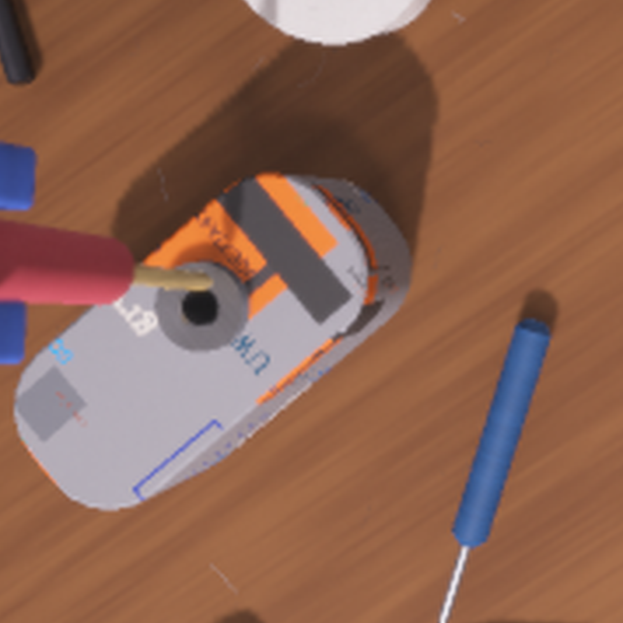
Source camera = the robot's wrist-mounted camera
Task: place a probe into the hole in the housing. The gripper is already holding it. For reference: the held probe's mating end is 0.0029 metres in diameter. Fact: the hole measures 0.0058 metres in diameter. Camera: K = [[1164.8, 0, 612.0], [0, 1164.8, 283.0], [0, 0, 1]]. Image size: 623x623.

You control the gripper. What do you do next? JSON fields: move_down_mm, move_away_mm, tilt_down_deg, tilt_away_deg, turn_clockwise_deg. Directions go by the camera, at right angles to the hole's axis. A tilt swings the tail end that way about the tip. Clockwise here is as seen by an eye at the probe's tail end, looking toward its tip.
{"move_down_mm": 3.4, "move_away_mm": 3.6, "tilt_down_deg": 6, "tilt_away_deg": 1, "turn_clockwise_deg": 0}

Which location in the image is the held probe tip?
(212, 282)

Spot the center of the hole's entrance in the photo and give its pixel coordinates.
(198, 307)

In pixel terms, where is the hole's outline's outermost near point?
(216, 304)

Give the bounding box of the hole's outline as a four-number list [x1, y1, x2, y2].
[180, 288, 216, 325]

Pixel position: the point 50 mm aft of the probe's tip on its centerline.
(23, 262)

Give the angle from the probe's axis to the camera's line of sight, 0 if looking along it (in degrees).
24 degrees

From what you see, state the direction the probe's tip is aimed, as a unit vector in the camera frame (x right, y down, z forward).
[0.08, 0.05, 1.00]

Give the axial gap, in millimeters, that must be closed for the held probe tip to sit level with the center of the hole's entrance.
1.5 mm

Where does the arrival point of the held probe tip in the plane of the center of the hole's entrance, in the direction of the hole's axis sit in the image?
(216, 282)
